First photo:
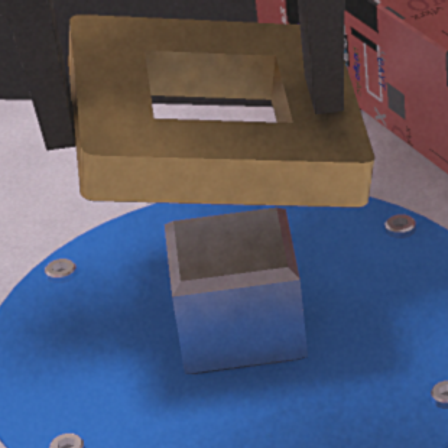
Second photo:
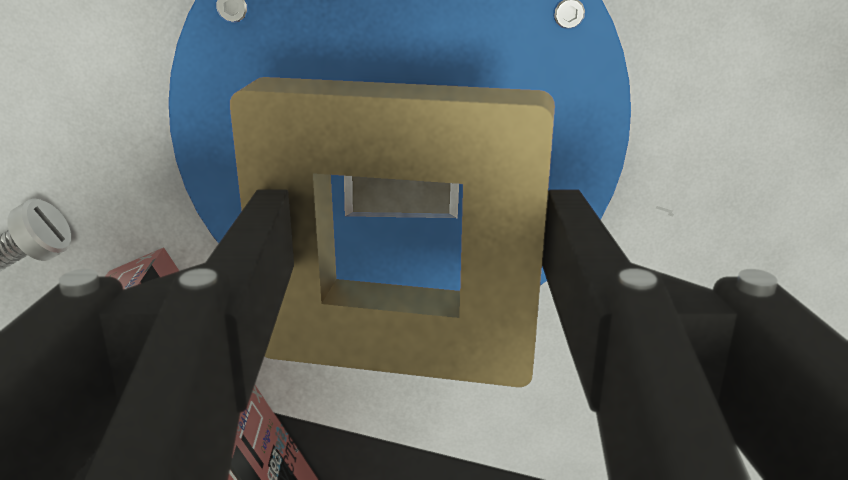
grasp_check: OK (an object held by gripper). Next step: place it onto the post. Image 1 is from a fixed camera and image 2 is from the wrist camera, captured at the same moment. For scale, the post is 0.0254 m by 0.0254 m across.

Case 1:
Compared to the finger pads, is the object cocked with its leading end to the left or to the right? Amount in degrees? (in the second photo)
11° right
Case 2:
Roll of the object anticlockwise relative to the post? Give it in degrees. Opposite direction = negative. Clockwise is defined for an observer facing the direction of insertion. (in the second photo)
1
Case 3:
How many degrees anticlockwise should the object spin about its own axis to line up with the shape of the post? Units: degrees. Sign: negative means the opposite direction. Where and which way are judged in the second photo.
-1
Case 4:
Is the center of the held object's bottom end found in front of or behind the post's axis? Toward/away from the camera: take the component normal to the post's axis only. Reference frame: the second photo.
Behind
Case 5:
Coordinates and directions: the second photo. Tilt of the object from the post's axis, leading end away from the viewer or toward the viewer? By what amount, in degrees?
1° toward
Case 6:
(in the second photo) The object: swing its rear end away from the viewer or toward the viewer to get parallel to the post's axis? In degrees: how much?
1° toward
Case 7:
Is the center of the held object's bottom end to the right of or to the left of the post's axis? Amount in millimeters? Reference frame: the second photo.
0.3 mm right
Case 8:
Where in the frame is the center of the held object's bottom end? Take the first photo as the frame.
(213, 130)
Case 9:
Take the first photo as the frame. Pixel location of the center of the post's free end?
(229, 243)
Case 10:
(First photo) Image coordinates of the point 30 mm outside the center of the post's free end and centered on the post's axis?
(212, 115)
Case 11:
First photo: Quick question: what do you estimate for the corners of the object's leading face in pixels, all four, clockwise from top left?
(68, 58), (328, 68), (370, 208), (80, 202)
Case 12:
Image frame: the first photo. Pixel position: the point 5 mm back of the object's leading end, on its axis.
(215, 107)
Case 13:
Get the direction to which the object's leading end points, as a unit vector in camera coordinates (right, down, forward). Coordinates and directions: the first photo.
[-0.14, 0.77, 0.62]
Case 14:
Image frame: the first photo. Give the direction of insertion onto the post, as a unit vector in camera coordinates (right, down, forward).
[0.05, 0.75, 0.66]
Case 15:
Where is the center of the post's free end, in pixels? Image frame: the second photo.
(401, 167)
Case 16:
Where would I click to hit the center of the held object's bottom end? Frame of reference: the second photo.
(399, 224)
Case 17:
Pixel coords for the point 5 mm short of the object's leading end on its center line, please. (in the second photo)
(393, 236)
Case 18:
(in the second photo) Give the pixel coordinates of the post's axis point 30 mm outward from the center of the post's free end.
(398, 224)
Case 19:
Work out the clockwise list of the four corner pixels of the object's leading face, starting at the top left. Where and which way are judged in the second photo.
(250, 75), (556, 90), (534, 358), (276, 330)
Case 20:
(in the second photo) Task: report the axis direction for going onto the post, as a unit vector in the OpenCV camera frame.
[0.00, -0.43, 0.90]
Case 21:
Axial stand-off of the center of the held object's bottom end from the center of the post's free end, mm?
25.3 mm
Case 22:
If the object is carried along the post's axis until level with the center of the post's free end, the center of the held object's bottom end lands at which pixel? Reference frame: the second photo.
(402, 176)
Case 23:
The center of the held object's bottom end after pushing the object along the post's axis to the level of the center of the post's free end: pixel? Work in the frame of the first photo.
(227, 237)
